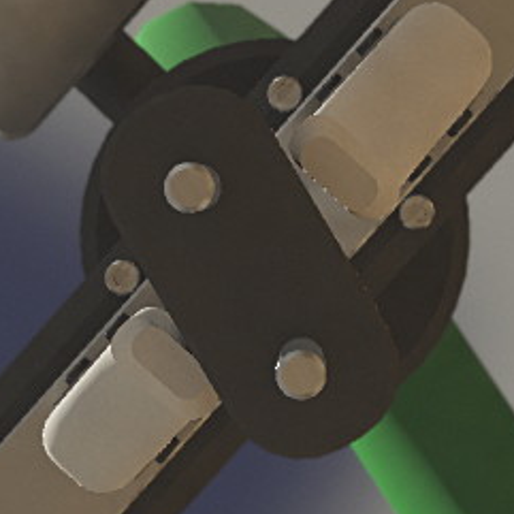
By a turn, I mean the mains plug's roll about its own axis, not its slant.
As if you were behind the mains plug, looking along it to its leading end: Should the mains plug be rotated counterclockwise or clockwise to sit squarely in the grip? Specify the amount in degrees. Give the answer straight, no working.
Clockwise, 17.4°
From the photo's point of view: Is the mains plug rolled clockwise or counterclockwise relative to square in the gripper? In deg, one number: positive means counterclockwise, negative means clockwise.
-17.4
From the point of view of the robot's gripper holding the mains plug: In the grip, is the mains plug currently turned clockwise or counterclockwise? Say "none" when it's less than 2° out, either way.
Counterclockwise
